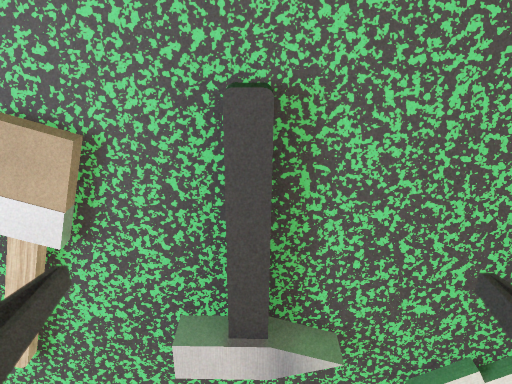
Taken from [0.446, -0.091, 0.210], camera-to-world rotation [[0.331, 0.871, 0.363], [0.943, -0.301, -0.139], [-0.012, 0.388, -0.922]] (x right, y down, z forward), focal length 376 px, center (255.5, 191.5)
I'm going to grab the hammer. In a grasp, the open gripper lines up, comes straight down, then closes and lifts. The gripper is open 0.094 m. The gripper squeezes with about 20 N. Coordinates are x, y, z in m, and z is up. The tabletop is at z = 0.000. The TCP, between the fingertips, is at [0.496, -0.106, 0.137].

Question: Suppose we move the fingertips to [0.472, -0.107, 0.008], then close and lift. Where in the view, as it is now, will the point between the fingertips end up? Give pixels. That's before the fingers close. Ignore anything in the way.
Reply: [248, 95]

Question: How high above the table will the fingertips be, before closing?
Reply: 0.008 m

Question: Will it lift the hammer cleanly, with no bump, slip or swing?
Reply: No

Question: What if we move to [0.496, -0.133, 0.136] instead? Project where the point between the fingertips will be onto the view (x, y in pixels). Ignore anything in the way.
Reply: [166, 305]

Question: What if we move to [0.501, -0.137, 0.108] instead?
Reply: [182, 259]

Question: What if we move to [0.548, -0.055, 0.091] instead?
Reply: [439, 278]

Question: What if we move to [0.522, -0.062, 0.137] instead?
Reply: [481, 314]

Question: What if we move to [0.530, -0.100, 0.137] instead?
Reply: [333, 373]

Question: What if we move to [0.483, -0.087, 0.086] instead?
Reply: [307, 143]

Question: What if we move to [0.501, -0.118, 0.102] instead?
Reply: [237, 236]
